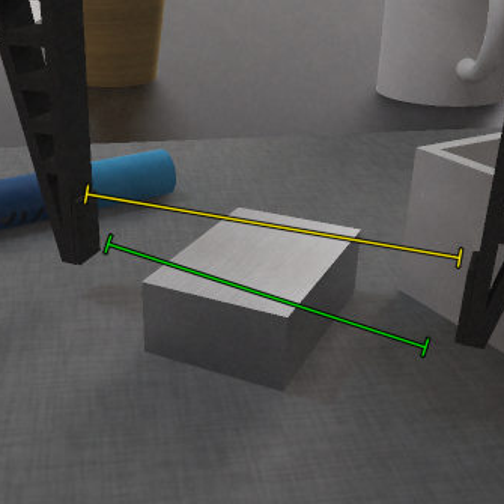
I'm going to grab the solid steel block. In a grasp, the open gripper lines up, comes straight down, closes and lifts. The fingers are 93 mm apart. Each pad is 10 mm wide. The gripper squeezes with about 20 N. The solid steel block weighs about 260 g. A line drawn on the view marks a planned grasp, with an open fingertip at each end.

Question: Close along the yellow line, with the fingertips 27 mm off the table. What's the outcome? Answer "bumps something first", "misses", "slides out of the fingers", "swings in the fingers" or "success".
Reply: misses
